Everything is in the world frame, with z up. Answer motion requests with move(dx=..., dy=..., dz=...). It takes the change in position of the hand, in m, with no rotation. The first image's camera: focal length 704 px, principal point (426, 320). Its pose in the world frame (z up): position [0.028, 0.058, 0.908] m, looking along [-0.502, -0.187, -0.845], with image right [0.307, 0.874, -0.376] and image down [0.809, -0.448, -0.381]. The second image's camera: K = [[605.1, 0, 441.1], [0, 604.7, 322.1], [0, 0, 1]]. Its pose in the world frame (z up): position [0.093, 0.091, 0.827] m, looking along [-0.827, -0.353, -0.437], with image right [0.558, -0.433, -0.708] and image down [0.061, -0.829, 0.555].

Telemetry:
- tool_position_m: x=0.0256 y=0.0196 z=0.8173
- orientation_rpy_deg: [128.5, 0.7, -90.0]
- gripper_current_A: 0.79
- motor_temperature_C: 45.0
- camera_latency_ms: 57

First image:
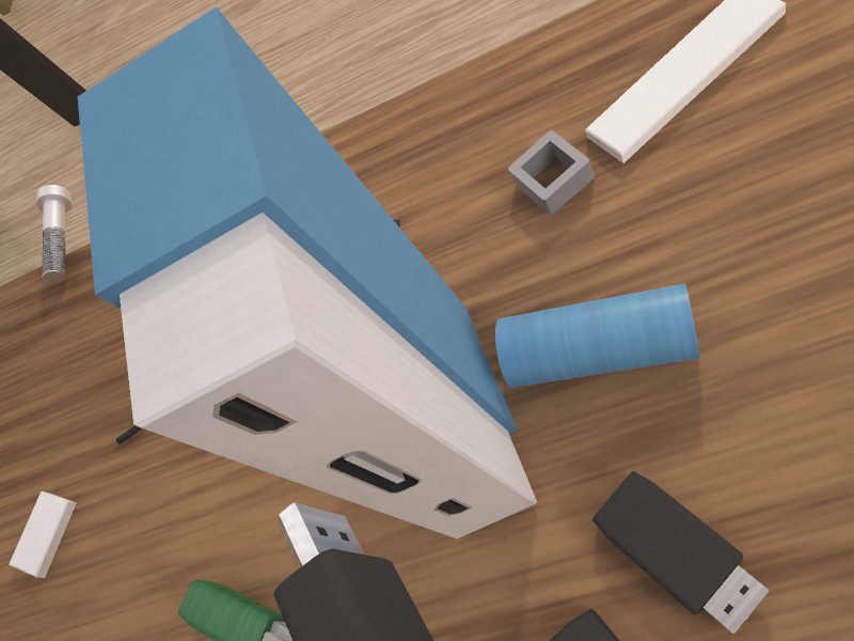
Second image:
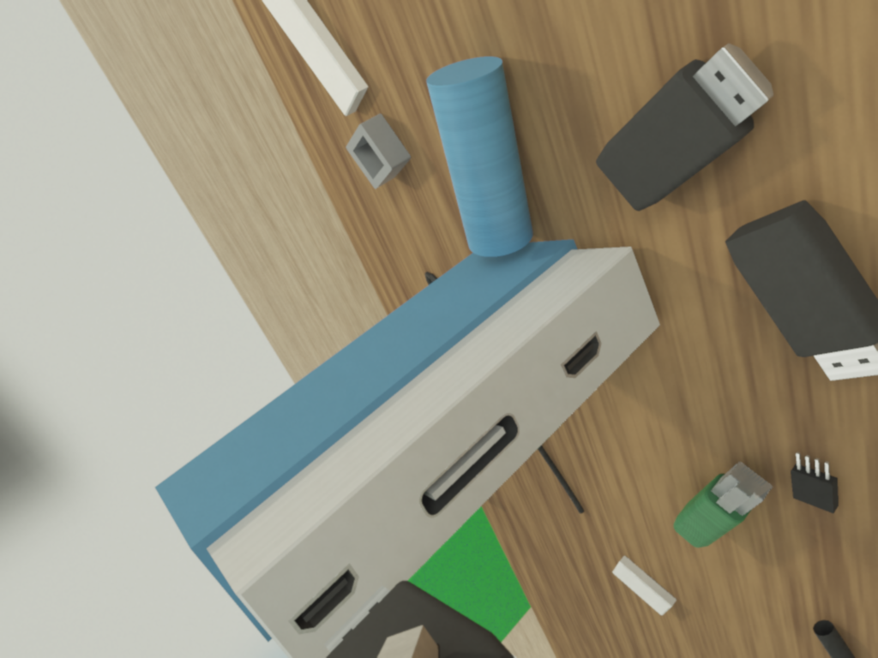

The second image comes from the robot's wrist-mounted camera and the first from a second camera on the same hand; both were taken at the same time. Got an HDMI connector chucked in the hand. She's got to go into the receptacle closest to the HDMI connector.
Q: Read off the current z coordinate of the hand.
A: 0.8173
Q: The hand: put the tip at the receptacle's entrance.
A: move(dx=-0.0181, dy=-0.0047, dz=0.0014)
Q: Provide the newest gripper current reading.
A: 0.79 A
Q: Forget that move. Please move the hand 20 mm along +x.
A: move(dx=0.0200, dy=0.0000, dz=0.0000)
